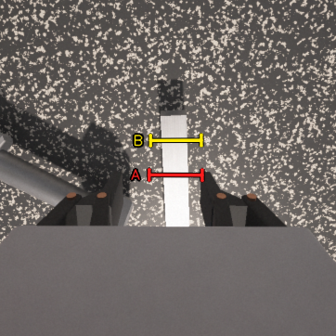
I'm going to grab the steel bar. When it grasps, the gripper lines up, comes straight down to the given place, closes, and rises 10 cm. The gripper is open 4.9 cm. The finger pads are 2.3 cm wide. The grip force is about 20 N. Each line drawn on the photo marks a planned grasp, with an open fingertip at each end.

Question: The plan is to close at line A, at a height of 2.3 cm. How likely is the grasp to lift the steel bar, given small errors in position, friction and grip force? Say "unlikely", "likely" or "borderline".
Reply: unlikely
